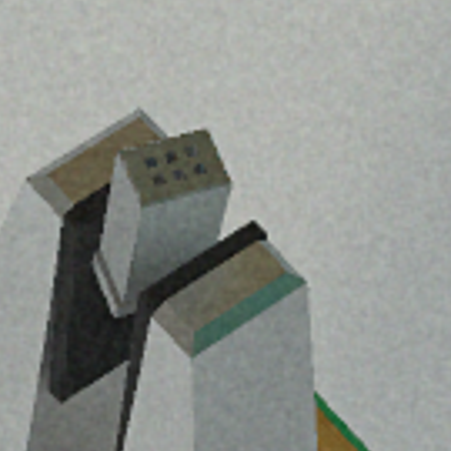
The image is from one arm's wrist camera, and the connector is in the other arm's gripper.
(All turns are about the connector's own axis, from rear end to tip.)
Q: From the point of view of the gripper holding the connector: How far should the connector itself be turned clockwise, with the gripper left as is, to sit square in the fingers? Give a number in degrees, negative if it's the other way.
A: 18
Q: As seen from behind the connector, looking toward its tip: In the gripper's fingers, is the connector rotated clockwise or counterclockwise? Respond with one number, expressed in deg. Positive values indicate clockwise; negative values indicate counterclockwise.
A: -18
